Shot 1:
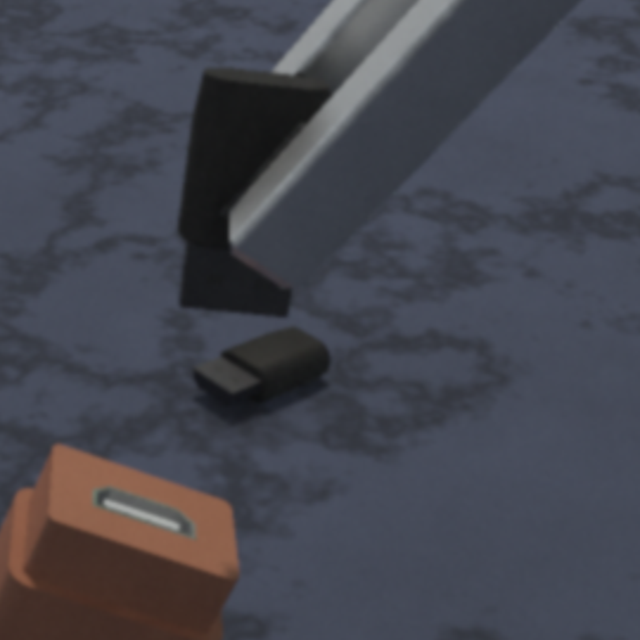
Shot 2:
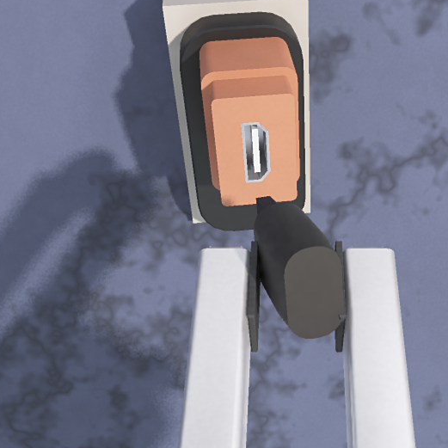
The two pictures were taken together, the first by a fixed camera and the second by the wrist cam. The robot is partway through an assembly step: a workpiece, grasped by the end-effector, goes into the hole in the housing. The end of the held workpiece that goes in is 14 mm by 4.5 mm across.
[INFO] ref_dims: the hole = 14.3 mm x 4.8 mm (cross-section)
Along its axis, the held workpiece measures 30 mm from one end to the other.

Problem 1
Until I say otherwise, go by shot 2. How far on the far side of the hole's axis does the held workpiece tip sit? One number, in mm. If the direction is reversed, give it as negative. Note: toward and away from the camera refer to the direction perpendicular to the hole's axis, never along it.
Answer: -1.8
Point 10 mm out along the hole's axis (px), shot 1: (172, 454)
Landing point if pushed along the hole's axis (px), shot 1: (132, 506)
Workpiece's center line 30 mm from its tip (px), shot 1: (265, 79)
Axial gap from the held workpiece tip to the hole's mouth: 33.9 mm
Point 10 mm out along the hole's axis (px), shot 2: (260, 174)
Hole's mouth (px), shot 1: (144, 510)
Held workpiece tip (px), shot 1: (231, 307)
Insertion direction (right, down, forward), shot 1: [-0.37, 0.83, 0.42]
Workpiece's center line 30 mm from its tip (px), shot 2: (314, 293)
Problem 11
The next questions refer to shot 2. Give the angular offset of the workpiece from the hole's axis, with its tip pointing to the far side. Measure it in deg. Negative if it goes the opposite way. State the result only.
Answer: 15
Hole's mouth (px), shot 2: (256, 152)
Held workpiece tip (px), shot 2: (270, 230)
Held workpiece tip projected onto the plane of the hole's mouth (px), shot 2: (255, 145)
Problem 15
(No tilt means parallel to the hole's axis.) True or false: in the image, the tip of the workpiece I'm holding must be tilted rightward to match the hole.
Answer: True
